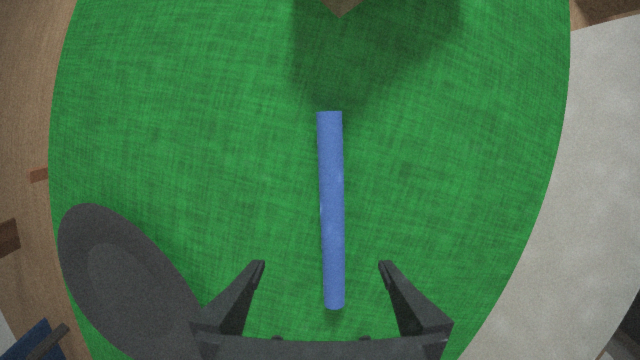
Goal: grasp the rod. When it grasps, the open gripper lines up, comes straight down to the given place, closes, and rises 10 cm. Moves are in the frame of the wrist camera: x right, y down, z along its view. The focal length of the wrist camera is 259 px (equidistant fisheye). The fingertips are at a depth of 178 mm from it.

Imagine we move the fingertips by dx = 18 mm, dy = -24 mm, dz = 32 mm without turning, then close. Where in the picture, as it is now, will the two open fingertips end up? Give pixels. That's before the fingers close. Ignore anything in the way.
(293, 223) and (391, 223)

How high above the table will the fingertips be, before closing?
18 mm

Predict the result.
It slips out as the fingers close.

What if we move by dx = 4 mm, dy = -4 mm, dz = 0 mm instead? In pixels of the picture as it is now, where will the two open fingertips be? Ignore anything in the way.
(270, 257) and (383, 257)

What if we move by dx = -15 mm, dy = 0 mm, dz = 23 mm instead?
(252, 253) and (353, 255)

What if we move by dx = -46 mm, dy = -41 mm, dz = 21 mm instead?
(214, 204) and (314, 205)
